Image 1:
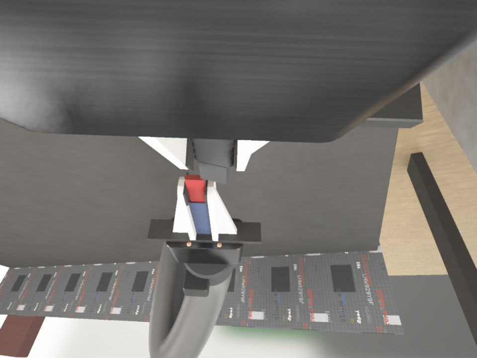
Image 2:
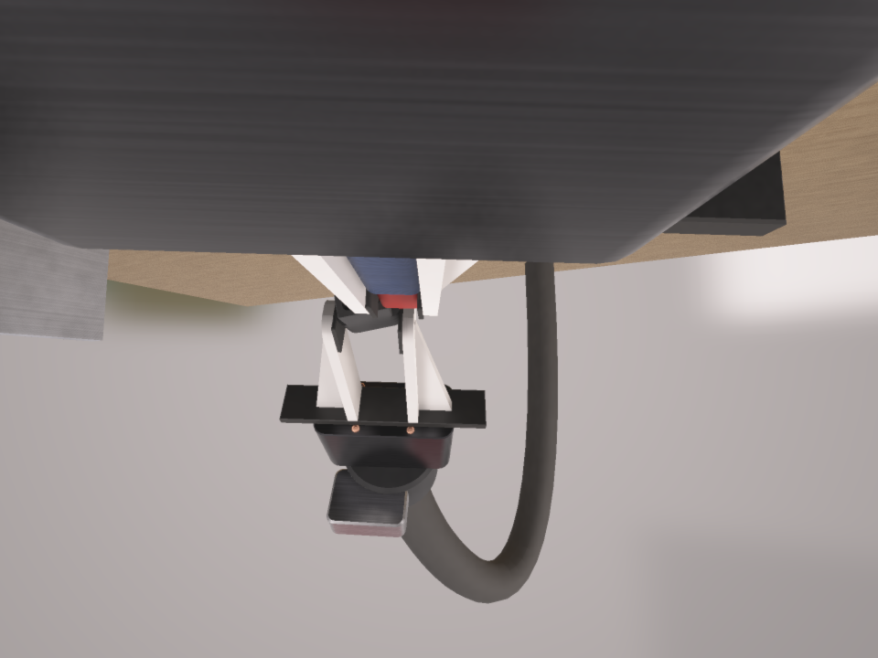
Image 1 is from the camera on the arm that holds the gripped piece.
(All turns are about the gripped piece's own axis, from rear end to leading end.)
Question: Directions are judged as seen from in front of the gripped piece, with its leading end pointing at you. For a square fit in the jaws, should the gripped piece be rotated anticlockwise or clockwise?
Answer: Clockwise
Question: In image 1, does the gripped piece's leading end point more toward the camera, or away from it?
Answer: Away
